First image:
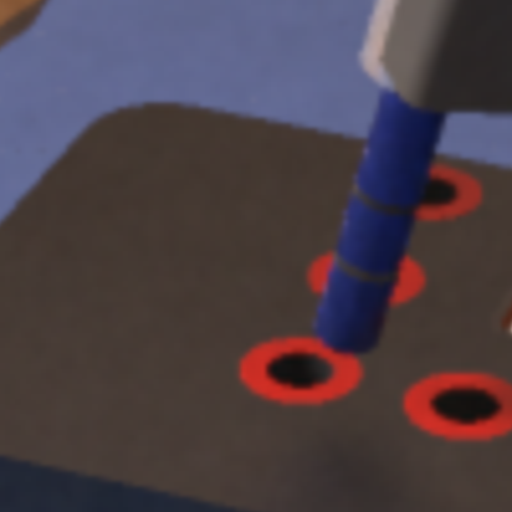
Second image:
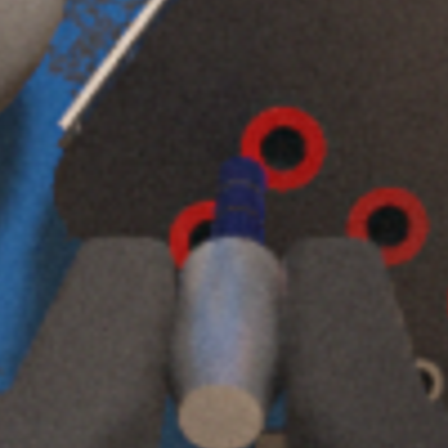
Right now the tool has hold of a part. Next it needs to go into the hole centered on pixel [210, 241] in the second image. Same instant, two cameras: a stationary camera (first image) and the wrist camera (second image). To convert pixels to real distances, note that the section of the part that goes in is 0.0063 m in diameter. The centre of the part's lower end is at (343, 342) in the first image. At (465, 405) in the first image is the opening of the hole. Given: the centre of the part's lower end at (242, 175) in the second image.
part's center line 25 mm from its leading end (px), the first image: (409, 118)
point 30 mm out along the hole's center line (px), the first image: (480, 127)
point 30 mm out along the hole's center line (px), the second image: (217, 312)
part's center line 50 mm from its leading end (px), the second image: (223, 389)
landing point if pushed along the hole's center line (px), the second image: (240, 165)
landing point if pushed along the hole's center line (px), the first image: (341, 399)
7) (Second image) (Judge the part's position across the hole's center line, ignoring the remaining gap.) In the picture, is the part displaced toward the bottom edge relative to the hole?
No
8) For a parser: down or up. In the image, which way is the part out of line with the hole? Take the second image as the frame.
up
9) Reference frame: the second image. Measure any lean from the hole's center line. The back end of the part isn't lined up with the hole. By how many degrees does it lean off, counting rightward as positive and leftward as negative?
-5°
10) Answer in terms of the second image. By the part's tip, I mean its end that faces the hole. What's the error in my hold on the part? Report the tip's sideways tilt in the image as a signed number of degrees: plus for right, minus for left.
5°
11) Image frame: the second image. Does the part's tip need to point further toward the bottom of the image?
Yes
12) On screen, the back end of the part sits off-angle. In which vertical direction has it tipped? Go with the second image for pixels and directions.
Down
